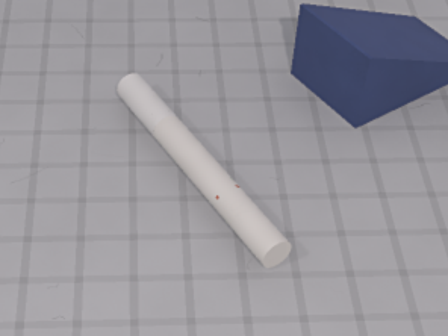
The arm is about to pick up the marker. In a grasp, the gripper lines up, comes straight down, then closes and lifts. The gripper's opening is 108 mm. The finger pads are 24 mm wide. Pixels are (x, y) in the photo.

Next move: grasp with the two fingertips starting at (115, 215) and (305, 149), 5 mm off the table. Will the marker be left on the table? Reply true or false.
false
